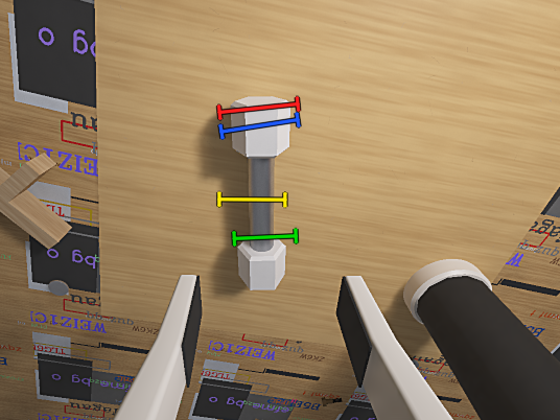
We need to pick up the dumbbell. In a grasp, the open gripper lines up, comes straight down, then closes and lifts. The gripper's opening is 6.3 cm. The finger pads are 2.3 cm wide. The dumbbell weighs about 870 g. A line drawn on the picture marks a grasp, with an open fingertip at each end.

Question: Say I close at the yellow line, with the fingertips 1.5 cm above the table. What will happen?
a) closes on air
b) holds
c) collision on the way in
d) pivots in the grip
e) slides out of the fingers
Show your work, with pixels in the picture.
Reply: Open fingertips: [219, 199] and [285, 199]
Way in: clear.
The fingers overlap it by 1.8 cm from their tips.
Width at the pads: 2.4 cm
Once gripped, the pads press on it head-on.
Weight: about 870 g
Center of mass: [261, 200], 0.2 cm horizontally from the middle of where it's gripped
The pads can hold that.
Answer: b
